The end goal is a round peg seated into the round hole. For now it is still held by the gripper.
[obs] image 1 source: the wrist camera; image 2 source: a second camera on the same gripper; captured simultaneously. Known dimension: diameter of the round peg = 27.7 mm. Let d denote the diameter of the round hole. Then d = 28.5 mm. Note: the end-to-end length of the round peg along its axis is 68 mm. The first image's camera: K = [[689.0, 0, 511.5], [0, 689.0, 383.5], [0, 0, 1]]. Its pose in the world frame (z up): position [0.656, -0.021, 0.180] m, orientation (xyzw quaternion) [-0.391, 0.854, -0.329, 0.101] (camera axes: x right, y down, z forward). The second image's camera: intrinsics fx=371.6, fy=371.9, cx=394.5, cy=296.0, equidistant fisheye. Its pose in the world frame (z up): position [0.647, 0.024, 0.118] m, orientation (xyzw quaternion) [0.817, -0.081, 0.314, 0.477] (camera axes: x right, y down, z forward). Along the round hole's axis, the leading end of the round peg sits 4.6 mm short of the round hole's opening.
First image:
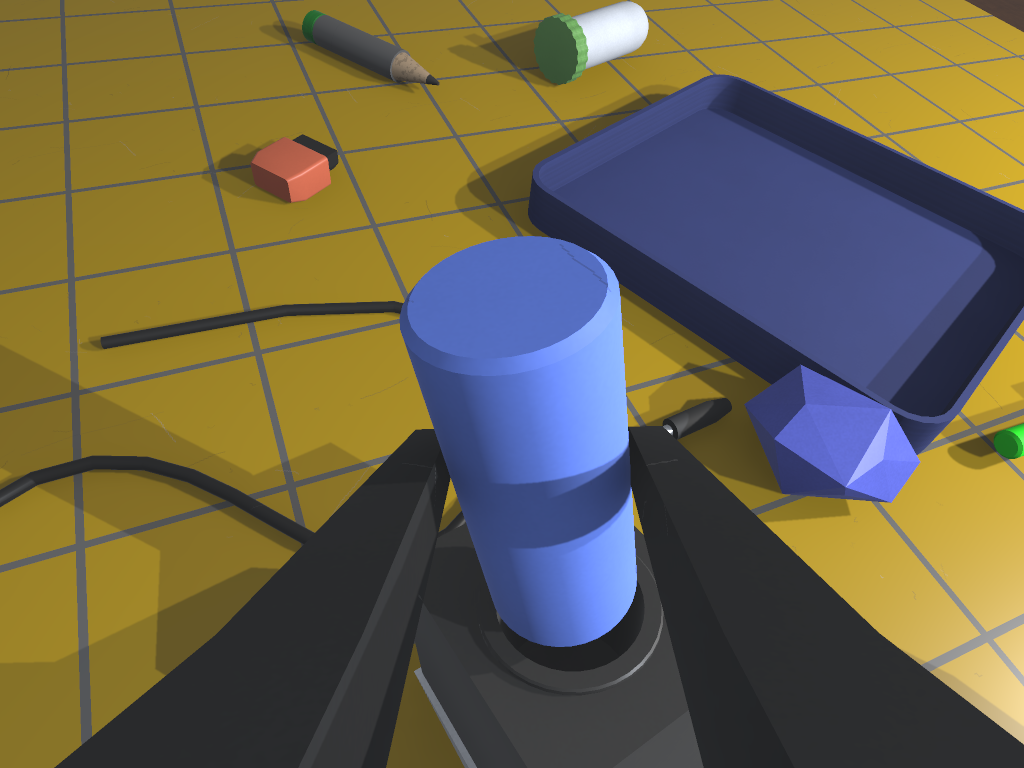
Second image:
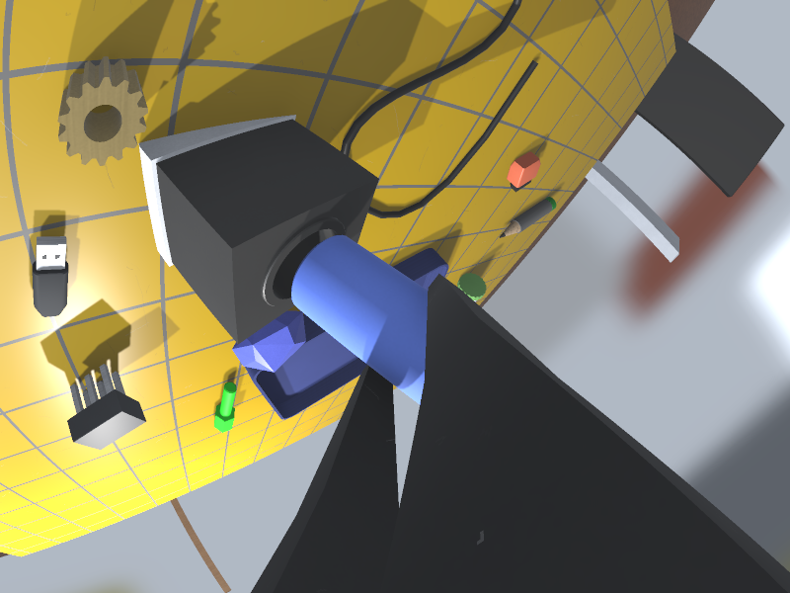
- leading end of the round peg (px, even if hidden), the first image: (563, 579)
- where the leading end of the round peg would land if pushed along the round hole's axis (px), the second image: (311, 262)
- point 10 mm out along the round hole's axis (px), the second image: (327, 284)
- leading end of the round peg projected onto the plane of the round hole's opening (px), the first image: (562, 593)
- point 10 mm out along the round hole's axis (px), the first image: (570, 569)

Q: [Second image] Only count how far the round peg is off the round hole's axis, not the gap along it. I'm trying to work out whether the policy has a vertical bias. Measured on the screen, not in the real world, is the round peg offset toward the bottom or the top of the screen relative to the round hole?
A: Top

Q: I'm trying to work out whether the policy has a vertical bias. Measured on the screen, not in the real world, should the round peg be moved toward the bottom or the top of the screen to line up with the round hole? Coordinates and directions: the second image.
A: Bottom

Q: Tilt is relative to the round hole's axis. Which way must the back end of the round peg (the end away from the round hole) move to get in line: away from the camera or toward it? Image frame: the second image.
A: Away from the camera

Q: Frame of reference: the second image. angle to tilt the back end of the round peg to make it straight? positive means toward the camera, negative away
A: -6.1°

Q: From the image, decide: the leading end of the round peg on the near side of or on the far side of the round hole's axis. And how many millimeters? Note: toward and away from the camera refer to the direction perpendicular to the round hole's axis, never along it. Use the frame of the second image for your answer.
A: far side, 1.0 mm

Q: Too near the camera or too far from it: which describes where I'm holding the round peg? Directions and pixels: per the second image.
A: Too far from it.

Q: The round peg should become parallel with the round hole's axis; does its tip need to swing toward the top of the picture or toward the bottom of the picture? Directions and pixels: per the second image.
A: up

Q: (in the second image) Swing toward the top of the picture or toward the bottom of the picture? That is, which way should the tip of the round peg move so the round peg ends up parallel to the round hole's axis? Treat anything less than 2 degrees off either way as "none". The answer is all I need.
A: up
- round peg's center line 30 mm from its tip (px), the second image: (393, 324)
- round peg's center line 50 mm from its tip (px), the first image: (526, 392)
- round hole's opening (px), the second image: (306, 265)
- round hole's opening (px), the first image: (569, 600)
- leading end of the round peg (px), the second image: (320, 270)
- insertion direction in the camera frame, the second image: [-0.74, -0.64, 0.21]

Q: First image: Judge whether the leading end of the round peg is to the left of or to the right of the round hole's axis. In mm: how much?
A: left, 1.3 mm

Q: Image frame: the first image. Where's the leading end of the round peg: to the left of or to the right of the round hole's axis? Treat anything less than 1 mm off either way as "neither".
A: left
